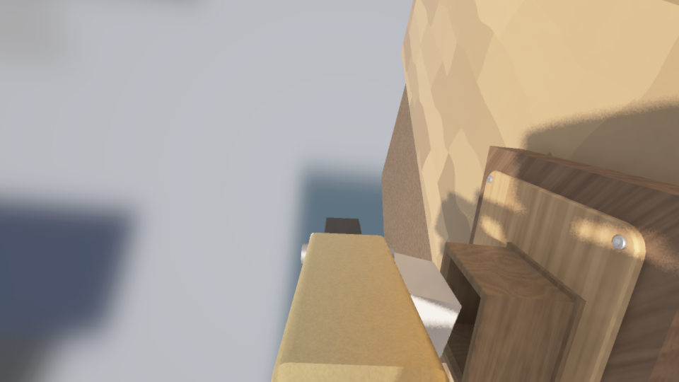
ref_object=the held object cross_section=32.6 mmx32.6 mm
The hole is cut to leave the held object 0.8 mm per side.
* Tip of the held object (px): [433, 316]
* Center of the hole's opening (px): [452, 312]
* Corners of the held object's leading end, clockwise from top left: [435, 264], [461, 306], [432, 378], [412, 323]
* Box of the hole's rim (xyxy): [434, 256, 477, 378]
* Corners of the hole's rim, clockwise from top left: [446, 256], [477, 299], [459, 378], [434, 321]
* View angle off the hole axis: 69°
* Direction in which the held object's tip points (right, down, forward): [0.97, 0.25, 0.08]
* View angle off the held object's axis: 66°
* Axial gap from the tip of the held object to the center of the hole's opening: 9 mm
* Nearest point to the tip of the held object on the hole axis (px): [431, 310]
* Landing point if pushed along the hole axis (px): [455, 318]

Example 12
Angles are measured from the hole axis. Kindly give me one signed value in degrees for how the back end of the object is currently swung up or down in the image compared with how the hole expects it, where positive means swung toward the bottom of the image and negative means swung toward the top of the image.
-7°

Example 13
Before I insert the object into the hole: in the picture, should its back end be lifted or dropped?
Dropped

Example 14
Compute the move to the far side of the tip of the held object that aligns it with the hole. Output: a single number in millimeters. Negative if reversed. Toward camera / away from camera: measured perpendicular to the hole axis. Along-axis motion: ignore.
+3

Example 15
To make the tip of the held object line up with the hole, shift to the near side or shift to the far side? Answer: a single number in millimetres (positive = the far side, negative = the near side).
+3

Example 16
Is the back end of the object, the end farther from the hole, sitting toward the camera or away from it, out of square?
Toward the camera

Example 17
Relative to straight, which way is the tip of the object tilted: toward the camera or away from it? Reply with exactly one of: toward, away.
away
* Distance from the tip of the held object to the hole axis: 4 mm
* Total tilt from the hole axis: 9°
